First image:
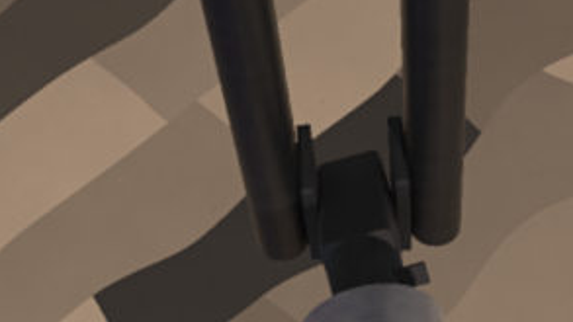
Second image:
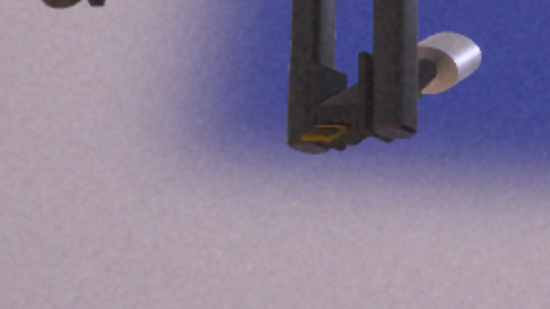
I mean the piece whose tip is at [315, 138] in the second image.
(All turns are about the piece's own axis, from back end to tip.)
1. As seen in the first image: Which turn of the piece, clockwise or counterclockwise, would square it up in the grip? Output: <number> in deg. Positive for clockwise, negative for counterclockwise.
11.2
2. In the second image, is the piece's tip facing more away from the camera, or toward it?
toward
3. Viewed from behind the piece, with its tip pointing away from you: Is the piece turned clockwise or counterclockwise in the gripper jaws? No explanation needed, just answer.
counterclockwise
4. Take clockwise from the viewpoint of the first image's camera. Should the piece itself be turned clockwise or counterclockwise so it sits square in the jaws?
clockwise
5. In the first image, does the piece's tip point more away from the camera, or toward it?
away
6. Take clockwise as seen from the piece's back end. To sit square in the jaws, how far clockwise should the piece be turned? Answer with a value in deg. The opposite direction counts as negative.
11.2
